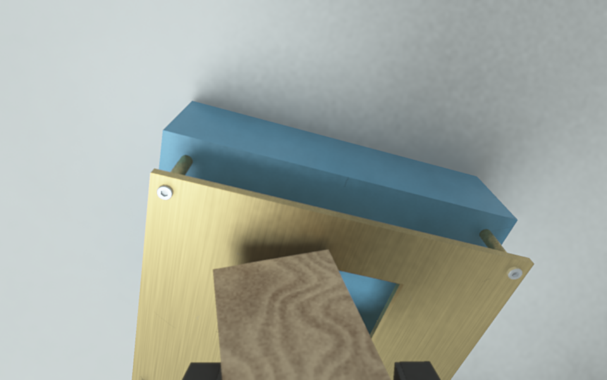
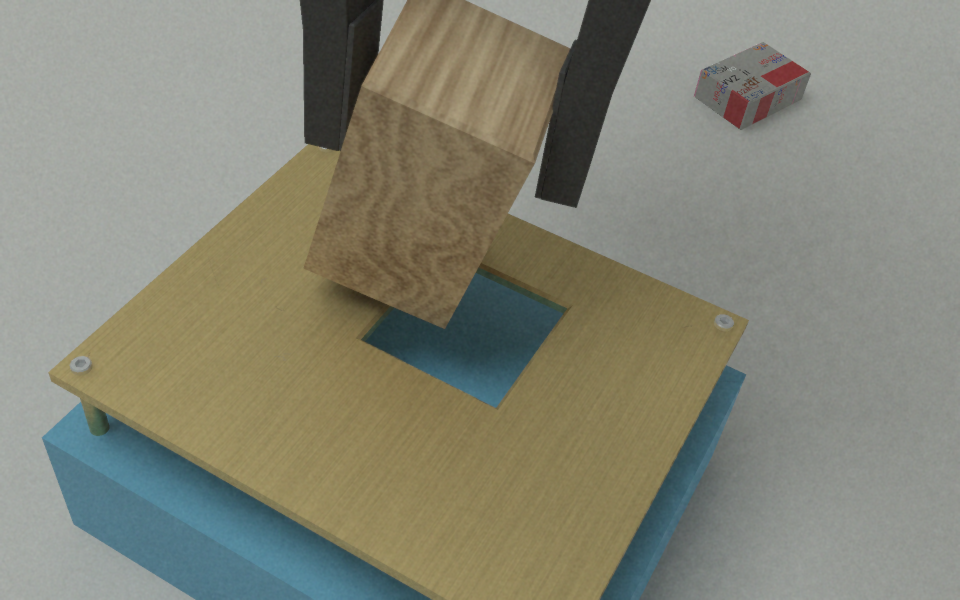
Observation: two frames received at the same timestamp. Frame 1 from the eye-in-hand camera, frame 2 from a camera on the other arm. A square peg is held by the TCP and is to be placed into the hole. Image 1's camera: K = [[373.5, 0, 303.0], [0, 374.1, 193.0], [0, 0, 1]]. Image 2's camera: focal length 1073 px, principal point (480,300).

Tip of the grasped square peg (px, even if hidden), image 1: (273,296)
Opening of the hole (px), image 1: (335,312)
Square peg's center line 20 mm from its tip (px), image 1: (285,342)
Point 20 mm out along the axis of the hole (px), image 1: (339,354)
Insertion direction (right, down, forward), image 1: [0.00, -0.48, 0.88]
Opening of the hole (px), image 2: (466,321)
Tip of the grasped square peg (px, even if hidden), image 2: (397,247)
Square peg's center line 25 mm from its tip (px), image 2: (421,189)
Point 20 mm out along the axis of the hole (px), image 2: (472,268)
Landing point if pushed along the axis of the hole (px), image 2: (396,263)
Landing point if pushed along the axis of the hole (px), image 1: (274,285)
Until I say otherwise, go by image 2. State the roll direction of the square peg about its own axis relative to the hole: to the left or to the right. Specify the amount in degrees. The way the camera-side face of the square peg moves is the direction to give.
15° right
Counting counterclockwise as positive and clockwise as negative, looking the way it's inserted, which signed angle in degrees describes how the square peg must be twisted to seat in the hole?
-15°
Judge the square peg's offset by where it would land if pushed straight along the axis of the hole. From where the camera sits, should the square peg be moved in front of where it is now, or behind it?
in front
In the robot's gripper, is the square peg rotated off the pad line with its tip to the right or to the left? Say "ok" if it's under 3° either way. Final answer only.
Left
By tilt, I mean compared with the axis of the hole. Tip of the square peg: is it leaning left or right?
Left.
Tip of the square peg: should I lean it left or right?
Right.
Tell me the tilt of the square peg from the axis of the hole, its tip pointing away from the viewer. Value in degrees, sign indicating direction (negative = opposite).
8
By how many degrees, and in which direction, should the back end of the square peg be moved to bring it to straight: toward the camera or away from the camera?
8°, away from the camera
